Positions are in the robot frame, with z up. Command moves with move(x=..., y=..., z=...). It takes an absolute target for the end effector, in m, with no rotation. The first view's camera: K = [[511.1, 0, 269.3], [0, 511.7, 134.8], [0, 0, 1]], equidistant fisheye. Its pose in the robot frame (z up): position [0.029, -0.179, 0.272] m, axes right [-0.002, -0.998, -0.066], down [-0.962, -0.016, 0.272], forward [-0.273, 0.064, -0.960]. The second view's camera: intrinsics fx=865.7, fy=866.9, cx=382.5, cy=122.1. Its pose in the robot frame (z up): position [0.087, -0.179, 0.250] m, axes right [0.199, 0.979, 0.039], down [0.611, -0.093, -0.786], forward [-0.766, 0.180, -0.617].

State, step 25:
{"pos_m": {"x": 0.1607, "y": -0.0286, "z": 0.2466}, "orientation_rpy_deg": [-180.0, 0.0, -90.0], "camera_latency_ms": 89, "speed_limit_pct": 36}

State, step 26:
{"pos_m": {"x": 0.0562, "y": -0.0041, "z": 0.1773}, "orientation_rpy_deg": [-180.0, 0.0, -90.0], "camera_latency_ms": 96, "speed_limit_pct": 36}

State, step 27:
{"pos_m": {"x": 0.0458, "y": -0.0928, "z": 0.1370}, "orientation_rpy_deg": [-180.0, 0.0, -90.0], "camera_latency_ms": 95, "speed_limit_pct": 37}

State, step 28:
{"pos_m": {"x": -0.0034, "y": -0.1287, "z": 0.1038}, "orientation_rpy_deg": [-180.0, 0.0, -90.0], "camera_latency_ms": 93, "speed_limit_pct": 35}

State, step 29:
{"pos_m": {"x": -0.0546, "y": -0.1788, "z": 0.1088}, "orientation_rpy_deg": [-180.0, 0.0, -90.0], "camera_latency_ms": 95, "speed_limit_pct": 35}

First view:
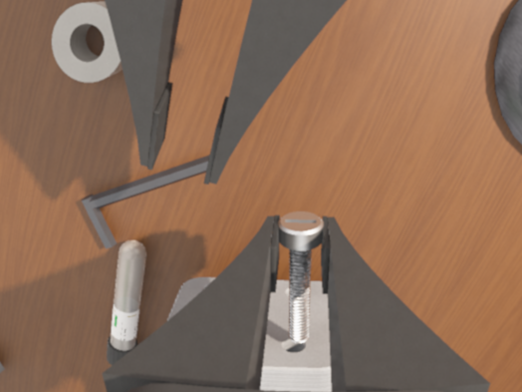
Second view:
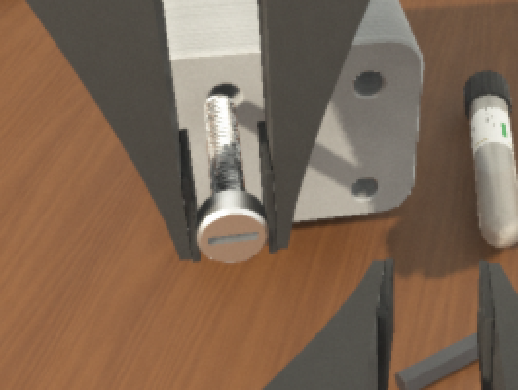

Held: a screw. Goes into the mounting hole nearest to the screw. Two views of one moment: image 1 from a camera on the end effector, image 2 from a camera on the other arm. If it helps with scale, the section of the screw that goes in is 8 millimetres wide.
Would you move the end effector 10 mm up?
move(x=-0.0546, y=-0.1788, z=0.1188)
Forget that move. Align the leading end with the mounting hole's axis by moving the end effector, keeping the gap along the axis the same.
move(x=-0.0546, y=-0.1770, z=0.1080)
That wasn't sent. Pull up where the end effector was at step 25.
{"x": 0.1607, "y": -0.0286, "z": 0.2466}
